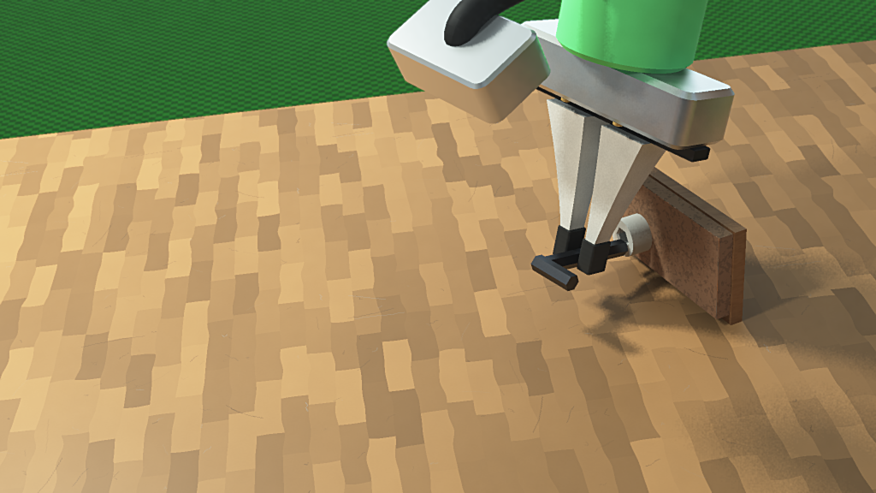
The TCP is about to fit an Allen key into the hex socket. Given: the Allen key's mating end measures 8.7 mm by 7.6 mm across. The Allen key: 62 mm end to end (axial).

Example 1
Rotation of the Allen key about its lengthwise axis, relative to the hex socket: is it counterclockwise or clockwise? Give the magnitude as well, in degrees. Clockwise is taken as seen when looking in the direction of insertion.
Hard to tell from this view: somewhere between 16.0 deg clockwise and 12.0 deg counterclockwise. I'd look again from closer, or from another side.
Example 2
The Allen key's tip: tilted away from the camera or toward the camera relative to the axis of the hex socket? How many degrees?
Away, 19.7 deg
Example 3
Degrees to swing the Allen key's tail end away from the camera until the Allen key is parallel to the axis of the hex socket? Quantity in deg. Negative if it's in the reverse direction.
19.7
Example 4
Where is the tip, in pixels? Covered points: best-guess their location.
[622, 247]
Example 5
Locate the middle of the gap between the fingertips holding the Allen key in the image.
[578, 262]
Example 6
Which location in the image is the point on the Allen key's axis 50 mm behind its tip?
[554, 263]
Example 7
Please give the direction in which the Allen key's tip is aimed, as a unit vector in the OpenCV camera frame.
[0.76, -0.16, 0.63]
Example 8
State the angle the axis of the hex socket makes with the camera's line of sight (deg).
62.4 deg
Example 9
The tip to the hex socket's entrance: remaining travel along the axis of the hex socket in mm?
1.4 mm
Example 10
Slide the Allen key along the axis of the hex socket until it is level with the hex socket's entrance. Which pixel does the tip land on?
[624, 246]
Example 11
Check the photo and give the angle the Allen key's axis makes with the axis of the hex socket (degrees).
19.9 deg
